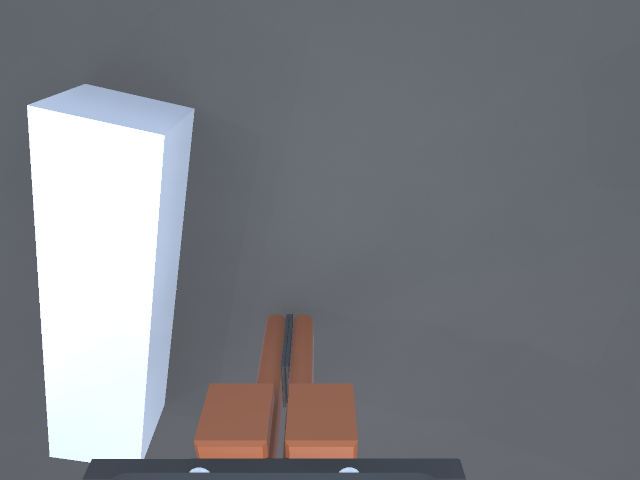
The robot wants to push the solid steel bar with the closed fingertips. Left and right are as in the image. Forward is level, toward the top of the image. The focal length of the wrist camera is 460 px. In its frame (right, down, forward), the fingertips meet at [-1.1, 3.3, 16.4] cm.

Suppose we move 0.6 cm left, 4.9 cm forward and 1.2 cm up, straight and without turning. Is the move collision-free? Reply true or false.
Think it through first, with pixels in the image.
Path of the gripper's tip: [290, 332] to [260, 223]
Height above the table: 0.7 cm to 1.9 cm
Nothing is in the way.
Answer: true
